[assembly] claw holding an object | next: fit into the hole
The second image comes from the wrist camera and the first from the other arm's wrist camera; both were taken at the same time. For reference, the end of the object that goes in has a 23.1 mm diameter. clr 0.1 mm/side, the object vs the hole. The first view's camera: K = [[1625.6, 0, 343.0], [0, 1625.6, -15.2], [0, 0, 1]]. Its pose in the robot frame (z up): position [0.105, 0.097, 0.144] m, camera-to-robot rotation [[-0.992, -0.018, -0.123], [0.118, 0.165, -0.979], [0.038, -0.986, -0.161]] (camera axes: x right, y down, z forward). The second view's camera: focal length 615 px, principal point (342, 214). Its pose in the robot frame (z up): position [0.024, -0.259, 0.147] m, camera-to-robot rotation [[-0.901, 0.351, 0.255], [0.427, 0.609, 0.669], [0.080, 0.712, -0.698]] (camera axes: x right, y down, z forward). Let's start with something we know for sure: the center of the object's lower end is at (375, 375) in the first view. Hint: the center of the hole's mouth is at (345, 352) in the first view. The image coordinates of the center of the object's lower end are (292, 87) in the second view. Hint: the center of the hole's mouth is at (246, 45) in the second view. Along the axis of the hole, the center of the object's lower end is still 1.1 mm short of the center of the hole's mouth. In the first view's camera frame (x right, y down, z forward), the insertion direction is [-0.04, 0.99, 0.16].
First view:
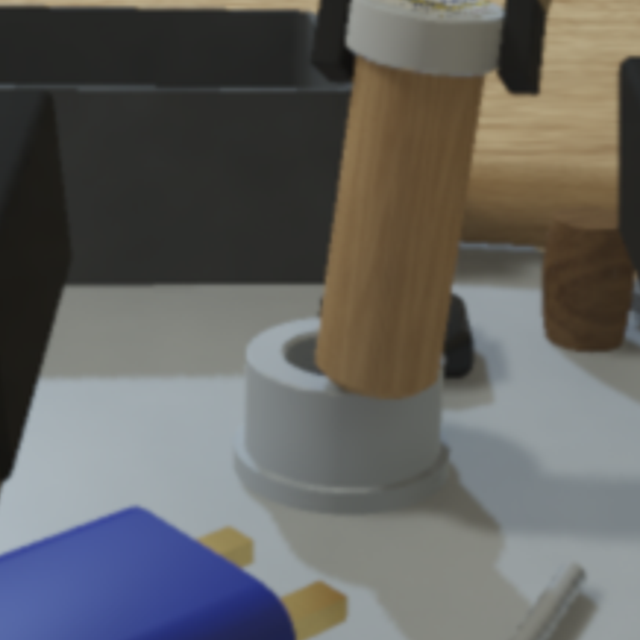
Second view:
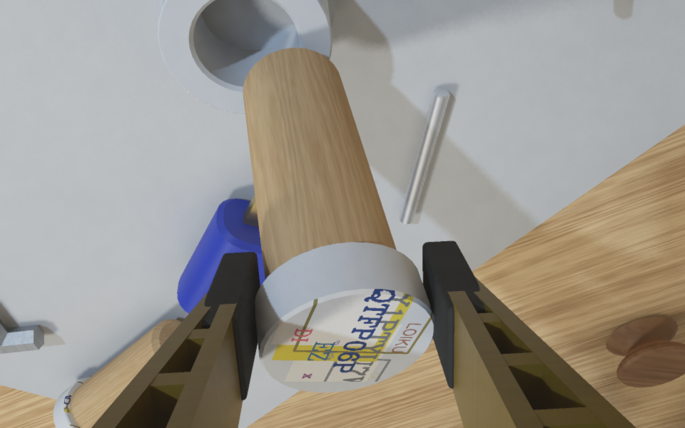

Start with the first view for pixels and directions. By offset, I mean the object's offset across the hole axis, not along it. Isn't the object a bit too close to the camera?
Yes

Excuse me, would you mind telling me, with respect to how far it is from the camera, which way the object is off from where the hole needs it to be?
Too near the camera

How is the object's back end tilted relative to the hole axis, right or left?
Right

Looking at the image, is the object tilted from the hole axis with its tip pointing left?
Yes

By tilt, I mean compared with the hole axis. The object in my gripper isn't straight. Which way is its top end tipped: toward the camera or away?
Toward the camera.

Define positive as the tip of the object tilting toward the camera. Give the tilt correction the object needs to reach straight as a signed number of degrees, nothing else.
1.8
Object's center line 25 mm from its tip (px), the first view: (394, 248)
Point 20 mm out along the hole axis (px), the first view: (349, 253)
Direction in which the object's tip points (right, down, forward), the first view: [-0.13, 0.97, 0.19]
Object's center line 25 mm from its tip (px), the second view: (307, 155)
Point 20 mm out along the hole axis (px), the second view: (243, 97)
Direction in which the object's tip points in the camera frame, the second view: [-0.18, -0.70, 0.69]
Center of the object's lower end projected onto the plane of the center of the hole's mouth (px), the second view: (291, 84)
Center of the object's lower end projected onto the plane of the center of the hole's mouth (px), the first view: (375, 381)

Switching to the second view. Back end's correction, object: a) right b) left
b
